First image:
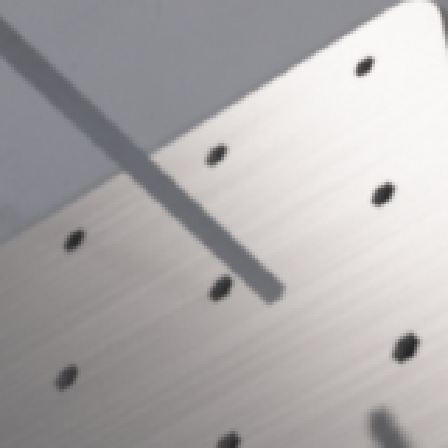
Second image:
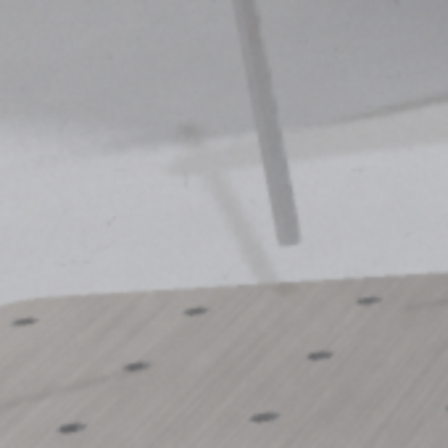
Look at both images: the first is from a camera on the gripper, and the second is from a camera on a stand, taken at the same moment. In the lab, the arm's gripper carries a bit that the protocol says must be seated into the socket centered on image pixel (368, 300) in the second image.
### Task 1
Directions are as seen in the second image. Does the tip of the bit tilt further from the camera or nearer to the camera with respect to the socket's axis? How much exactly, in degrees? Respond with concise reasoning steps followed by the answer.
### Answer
If it were straight, the bit would be seen about 77° from end-on
It's seen about 78° from end-on
Its tail end leans 78 - 77 = 1° further from the camera, so its tip points nearer to the camera
Final answer: 1° nearer

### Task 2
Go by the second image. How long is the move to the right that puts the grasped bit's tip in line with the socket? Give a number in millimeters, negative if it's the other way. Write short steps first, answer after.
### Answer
Tip at [290, 243], socket at [368, 300]
Gap along the axis ≈ 10.8 mm
Pushed straight in, it lands at [303, 324]
Its miss has a component of 67.7 px to the left
Scale that way ≈ 7.7 px/mm
Offset = 67.7 / 7.7 = 8.8 mm
Final answer: 8.8

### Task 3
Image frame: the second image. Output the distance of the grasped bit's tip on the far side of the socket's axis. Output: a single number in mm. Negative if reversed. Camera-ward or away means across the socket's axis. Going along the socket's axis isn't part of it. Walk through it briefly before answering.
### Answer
The second image: tip at [290, 243], socket at [368, 300]
The first image: tip at [275, 294], socket at [405, 348]
Let g be the gap along the axis, d the offset away from the second image's camera, and s the offset to the right in the second image
s ≈ -8.8 mm
In the second image it looks 8.6 mm out along the axis: 0.97 g + 0.25 d = 8.6
In the first image it looks 5.3 mm across the axis (down is positive): -0.98 d + 0.2 s = 5.3
Solving: g = 10.7 mm, d = -7.2 mm
Final answer: -7.2

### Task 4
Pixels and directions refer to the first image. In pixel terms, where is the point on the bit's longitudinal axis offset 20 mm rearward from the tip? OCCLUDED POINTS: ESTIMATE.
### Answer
[163, 189]

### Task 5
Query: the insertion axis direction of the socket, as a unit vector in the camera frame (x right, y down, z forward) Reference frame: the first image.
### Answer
[0.54, 0.66, 0.53]

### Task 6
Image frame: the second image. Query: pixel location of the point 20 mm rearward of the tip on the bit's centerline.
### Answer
[261, 89]

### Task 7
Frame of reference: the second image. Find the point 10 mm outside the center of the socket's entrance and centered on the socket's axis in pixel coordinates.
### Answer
[357, 227]

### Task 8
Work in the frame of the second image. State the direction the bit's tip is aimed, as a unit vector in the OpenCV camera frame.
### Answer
[0.12, 0.92, 0.37]

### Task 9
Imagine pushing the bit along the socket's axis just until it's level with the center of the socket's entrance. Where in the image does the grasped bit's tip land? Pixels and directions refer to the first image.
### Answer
[331, 343]
